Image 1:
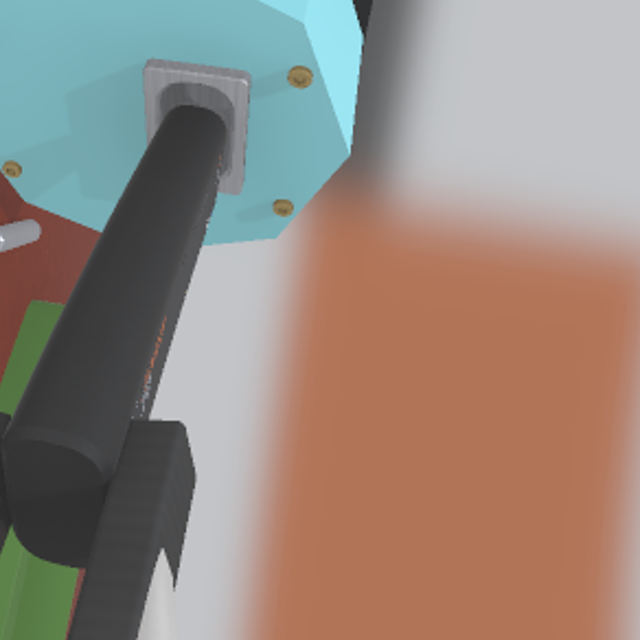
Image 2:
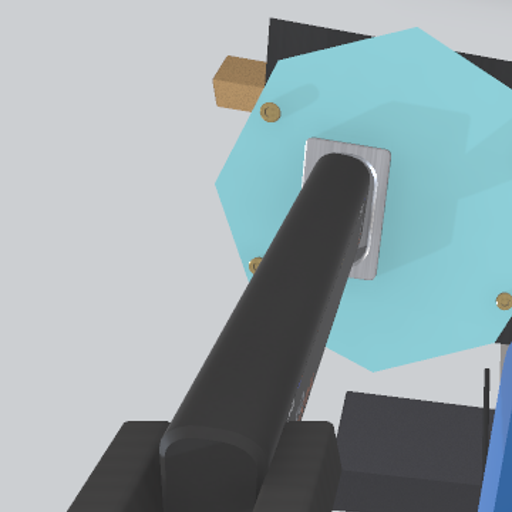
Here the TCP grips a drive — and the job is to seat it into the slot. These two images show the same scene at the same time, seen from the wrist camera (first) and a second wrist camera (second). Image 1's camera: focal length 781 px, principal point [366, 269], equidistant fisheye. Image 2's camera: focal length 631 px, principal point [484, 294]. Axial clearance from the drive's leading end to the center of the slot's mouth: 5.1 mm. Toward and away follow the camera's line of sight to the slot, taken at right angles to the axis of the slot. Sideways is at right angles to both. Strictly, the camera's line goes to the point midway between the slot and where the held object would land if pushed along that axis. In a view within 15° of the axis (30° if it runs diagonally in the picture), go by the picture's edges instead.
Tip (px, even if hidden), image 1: [190, 162]
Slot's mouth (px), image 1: [194, 136]
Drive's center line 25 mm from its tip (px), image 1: [165, 221]
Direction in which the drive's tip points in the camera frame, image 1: [0.00, -0.57, 0.83]
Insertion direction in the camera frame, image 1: [0.06, -0.81, 0.59]
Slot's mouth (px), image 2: [341, 211]
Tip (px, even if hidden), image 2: [339, 202]
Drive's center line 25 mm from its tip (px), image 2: [318, 250]
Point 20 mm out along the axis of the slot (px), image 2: [328, 222]
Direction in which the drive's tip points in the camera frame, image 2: [0.00, -0.57, 0.83]
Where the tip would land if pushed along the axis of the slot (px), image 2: [342, 200]
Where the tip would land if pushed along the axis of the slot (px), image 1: [194, 146]

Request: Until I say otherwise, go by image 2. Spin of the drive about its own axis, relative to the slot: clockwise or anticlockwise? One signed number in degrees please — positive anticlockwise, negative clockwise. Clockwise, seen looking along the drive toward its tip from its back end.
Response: -4

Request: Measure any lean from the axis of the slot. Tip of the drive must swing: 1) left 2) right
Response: 1

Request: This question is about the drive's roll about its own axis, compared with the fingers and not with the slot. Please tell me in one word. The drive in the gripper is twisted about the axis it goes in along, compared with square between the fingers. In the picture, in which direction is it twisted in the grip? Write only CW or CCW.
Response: CW

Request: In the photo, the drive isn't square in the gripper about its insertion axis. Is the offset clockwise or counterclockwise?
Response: Clockwise

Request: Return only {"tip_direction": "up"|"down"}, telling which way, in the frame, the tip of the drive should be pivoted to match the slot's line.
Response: {"tip_direction": "down"}

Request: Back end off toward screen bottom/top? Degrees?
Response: Toward screen bottom, 19°

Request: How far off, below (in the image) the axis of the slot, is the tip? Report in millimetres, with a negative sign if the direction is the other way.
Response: -3.0

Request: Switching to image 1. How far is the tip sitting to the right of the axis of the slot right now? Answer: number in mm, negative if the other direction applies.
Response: 0.7

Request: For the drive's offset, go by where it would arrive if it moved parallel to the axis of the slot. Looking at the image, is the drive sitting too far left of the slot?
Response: No
